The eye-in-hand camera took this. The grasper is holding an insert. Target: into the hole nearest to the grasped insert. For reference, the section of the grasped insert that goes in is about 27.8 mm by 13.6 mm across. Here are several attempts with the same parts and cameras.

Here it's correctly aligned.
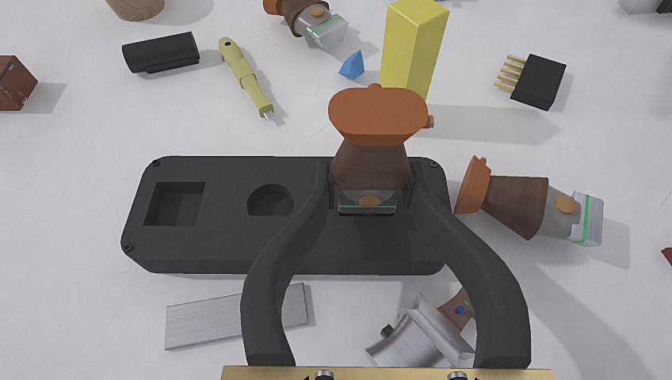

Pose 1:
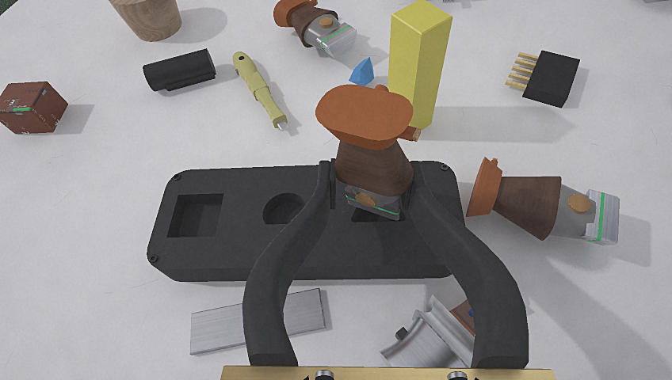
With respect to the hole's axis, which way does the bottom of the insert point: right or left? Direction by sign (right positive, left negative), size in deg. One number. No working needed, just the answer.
6

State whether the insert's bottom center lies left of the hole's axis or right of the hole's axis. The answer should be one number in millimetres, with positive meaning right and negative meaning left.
0

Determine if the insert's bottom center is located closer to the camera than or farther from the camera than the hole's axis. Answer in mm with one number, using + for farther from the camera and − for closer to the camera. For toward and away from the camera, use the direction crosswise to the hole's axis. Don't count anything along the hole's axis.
0

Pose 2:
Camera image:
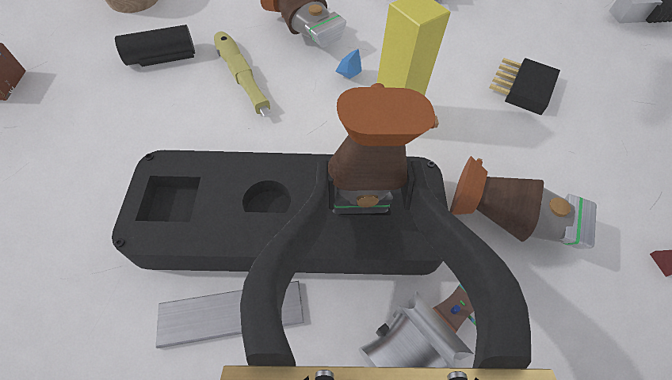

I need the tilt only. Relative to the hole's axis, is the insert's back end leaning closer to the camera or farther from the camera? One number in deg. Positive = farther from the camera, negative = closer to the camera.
1

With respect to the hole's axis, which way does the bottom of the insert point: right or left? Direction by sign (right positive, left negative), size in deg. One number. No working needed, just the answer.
-4

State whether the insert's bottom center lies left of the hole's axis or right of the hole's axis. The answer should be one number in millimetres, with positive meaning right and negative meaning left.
-2

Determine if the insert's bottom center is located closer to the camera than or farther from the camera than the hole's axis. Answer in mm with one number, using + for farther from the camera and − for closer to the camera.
-1

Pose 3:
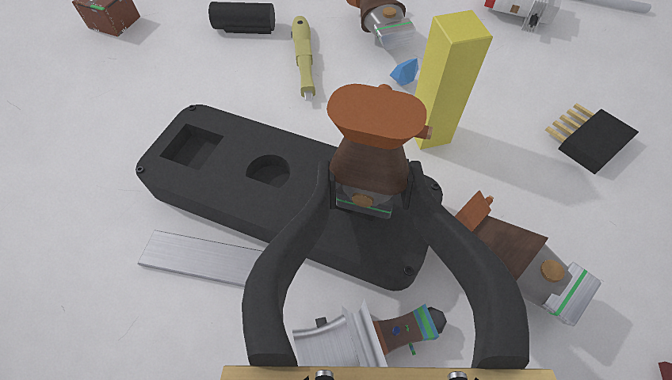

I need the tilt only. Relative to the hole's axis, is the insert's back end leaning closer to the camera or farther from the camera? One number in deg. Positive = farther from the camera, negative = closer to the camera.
0

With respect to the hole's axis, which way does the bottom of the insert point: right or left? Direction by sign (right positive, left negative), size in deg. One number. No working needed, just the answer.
0

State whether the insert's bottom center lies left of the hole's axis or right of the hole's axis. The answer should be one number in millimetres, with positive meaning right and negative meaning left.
7

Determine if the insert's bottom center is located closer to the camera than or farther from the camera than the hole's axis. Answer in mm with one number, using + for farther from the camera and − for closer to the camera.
-2

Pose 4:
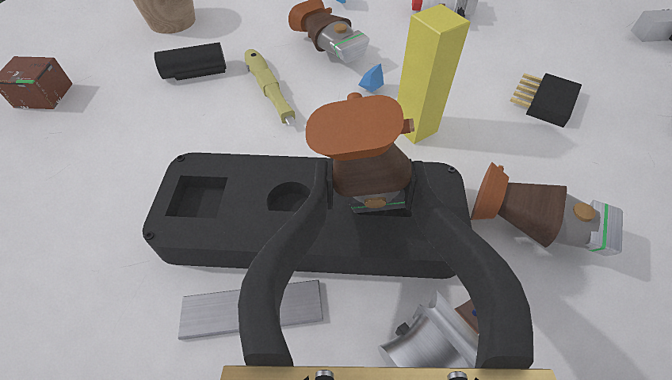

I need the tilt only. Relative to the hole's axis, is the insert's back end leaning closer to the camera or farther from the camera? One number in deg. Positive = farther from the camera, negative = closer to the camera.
-13

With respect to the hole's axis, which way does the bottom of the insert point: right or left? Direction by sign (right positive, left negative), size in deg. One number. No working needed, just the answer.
12

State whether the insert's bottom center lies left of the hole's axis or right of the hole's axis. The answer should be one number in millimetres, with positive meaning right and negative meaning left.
-3

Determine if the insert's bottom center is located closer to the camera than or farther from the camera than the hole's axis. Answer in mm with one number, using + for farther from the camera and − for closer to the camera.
0
